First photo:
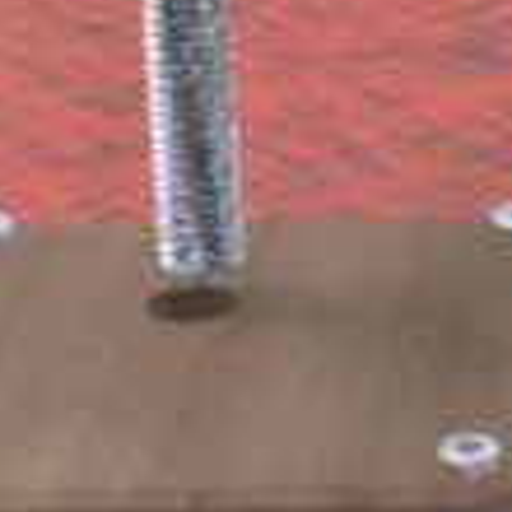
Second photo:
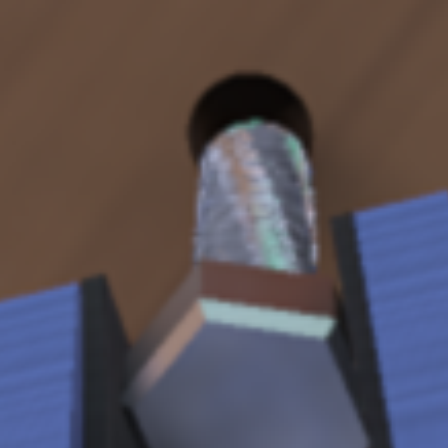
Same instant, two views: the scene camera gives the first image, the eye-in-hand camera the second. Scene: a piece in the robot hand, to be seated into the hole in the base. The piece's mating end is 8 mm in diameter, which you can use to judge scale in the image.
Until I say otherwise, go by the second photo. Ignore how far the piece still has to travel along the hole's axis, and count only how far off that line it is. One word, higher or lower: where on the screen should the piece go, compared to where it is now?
higher
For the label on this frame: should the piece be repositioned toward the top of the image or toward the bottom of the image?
Top
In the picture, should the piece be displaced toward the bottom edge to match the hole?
No
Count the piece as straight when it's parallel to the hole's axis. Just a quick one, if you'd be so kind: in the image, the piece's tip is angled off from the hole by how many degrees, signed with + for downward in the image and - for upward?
-3°
